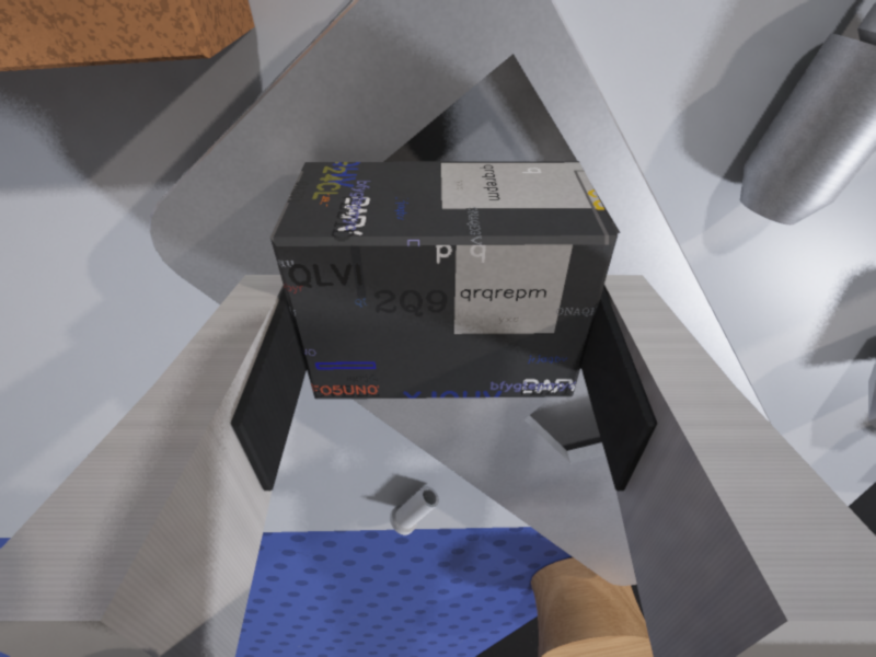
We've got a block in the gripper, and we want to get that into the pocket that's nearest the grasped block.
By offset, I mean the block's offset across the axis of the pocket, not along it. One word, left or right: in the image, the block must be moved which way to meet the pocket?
right

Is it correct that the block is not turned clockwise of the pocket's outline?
No

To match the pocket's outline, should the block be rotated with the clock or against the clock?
against

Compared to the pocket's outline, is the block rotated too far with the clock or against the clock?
with

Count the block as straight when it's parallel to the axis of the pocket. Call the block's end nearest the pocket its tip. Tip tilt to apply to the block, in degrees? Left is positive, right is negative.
+2°

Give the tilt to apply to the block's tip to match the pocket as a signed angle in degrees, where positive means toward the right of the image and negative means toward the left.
-2°

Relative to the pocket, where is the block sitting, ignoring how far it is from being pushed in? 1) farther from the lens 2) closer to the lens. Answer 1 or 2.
2

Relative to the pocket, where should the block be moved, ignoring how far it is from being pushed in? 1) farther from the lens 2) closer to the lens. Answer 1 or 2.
1

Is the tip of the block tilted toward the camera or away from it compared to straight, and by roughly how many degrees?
Toward the camera, 2°

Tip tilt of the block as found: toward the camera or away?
As found, the tip is tilted 2° toward the camera.

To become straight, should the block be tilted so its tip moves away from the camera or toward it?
It should be tilted so its tip moves away from the camera.
